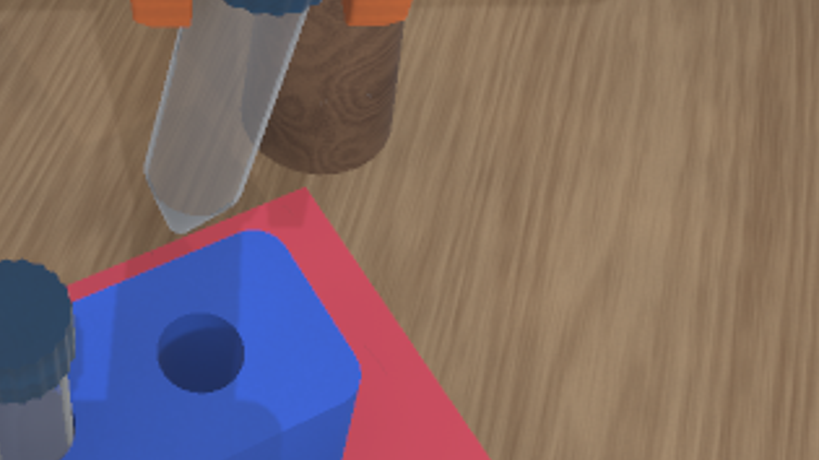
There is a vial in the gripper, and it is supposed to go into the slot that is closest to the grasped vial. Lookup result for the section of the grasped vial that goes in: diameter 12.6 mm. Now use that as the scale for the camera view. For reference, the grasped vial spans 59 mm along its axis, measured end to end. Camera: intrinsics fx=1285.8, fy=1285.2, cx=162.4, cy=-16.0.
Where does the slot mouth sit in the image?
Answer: (200, 351)

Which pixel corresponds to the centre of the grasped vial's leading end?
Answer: (179, 223)

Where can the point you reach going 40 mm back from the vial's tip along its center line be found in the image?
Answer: (242, 19)

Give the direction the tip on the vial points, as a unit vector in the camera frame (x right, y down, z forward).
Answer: [-0.16, 0.68, 0.72]

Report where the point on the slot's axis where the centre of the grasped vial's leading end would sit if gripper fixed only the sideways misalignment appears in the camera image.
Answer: (206, 208)

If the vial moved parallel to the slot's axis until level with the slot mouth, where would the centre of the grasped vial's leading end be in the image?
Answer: (177, 365)

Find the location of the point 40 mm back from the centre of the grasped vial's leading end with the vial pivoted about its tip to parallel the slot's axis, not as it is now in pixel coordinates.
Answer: (182, 12)

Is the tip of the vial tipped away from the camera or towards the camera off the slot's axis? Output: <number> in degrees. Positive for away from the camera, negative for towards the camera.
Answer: 0

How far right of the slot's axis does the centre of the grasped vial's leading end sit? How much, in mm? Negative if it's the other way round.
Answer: -4

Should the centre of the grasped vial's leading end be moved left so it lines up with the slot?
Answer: no

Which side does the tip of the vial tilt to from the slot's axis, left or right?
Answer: left

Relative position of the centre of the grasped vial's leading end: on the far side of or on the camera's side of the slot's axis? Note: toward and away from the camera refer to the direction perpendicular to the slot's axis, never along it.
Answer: camera's side
